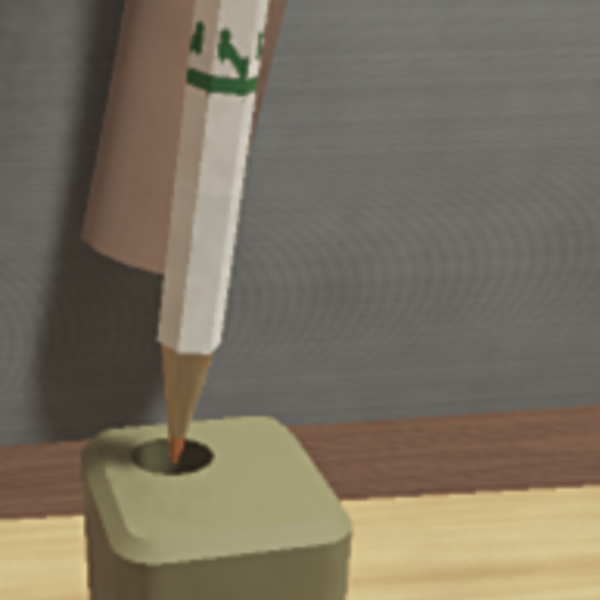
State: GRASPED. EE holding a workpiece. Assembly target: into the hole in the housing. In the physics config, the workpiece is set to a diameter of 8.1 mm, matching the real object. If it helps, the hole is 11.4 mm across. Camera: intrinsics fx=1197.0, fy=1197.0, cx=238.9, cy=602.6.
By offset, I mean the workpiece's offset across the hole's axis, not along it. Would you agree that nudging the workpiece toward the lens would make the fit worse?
Yes

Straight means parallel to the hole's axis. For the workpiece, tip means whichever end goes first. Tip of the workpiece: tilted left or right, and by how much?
Left by 7°

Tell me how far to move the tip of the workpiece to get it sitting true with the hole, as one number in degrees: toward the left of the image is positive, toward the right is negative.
-7°
